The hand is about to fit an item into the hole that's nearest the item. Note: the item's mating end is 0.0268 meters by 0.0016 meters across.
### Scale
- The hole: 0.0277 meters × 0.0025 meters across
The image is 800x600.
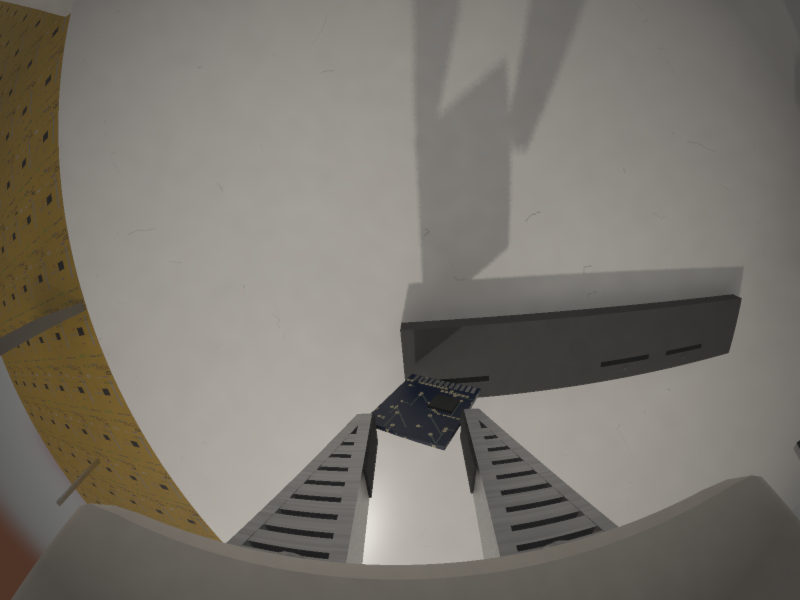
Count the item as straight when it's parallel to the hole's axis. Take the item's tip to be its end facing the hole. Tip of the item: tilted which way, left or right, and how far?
26° to the right

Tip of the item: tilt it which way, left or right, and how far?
26° to the left

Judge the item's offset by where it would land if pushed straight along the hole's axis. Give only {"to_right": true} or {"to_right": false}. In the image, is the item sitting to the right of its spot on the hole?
{"to_right": false}

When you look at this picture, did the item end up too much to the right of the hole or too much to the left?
left

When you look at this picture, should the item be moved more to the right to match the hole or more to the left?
right

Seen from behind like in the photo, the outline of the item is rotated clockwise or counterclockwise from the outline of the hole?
clockwise

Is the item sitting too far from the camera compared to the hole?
No
